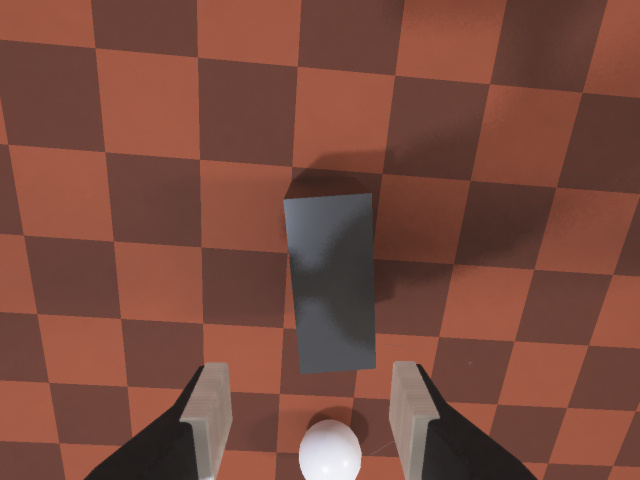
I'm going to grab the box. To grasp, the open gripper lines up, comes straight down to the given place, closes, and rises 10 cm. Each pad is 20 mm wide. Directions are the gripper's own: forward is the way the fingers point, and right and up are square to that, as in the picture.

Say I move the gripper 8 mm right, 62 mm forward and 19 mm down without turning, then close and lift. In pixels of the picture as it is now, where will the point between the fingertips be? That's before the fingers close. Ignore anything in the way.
(326, 337)

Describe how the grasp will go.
It's held firmly, and lifts cleanly.
